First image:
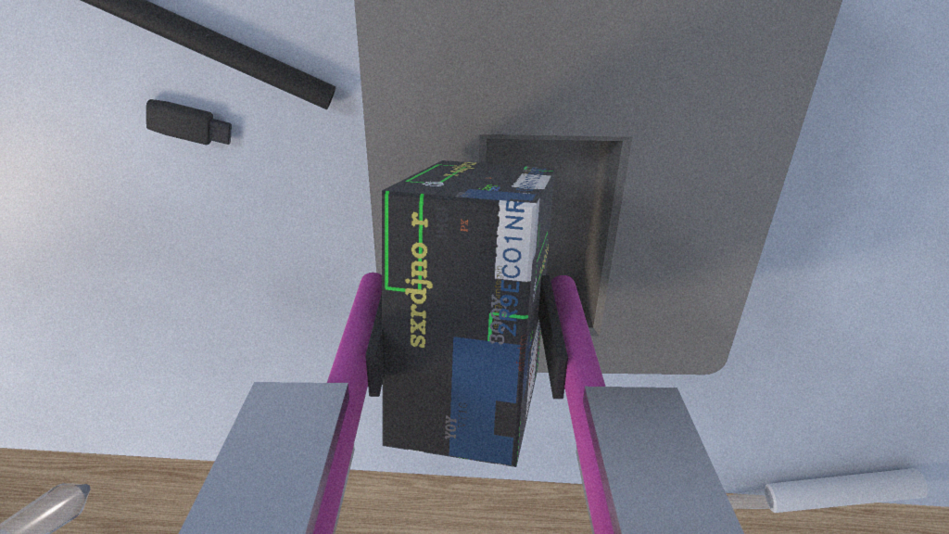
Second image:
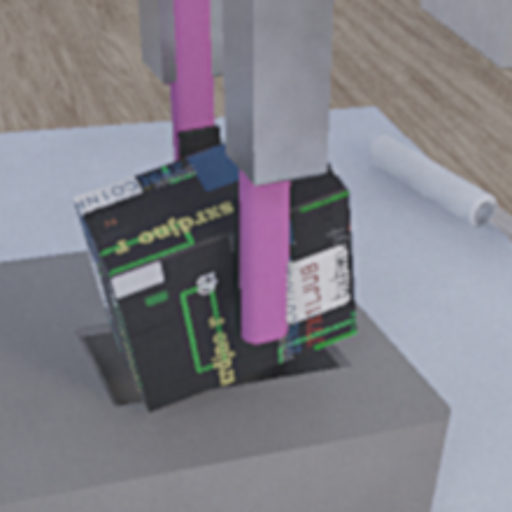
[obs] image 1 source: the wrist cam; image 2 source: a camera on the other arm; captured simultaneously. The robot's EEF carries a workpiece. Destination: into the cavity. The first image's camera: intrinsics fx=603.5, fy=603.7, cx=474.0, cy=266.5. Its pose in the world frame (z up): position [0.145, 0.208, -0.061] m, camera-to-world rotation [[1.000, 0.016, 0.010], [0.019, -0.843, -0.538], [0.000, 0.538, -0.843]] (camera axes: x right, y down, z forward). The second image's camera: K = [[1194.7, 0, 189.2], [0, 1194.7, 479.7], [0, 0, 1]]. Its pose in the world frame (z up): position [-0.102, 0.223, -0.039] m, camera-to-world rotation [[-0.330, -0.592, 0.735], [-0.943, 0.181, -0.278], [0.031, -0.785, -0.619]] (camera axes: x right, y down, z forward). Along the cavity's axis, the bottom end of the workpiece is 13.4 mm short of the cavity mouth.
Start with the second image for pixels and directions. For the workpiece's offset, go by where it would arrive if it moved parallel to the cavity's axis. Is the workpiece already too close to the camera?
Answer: Yes
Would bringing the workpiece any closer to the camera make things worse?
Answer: Yes
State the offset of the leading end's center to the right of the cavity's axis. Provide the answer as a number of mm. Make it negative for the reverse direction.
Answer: +5.9
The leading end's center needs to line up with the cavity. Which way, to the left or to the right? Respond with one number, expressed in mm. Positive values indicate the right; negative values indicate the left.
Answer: -5.9
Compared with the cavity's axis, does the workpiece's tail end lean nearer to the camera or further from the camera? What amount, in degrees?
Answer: 17° nearer
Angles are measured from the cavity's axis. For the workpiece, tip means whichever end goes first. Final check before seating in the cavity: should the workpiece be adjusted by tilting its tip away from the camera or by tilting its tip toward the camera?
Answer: It should be adjusted by tilting its tip 17° toward the camera.
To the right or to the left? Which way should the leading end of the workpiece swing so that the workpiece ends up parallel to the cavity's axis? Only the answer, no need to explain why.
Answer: left
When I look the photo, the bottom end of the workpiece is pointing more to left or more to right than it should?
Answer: right
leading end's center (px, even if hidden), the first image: (492, 267)
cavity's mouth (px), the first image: (545, 245)
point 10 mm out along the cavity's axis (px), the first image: (549, 263)
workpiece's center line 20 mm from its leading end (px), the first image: (478, 290)
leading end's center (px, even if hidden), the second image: (232, 335)
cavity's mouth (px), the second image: (210, 346)
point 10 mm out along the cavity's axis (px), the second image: (212, 316)
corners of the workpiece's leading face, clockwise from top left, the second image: (116, 336), (308, 264), (353, 334), (151, 412)
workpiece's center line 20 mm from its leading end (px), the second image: (223, 282)
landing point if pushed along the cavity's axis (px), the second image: (230, 377)
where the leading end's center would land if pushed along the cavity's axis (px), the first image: (491, 243)
